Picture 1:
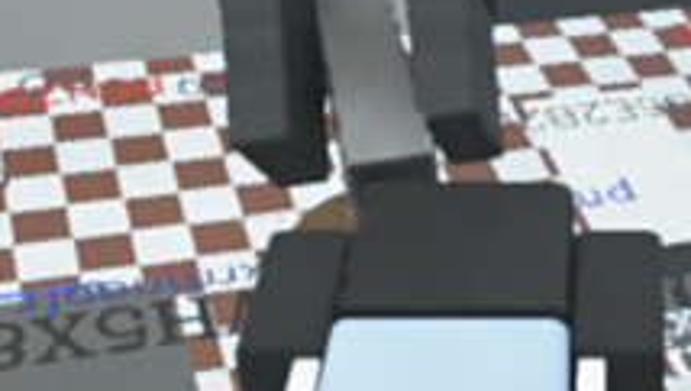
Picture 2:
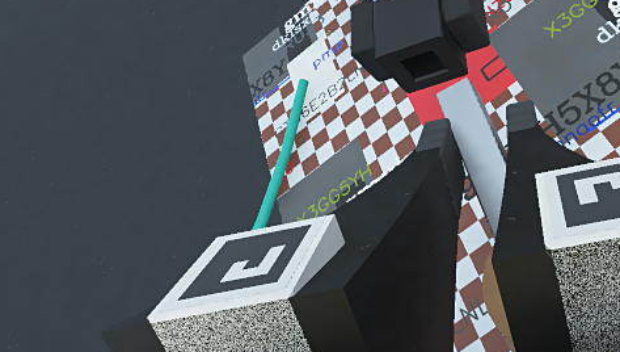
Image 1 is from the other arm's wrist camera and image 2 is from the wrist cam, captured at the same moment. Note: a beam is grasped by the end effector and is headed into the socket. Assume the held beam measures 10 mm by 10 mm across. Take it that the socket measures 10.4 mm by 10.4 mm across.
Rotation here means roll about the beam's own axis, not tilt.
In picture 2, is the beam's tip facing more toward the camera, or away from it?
Away
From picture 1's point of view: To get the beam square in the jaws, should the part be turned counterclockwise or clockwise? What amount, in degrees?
Counterclockwise, 9 degrees
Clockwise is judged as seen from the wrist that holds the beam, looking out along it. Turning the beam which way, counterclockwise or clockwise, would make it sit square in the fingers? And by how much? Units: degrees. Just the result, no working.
Clockwise, 9 degrees
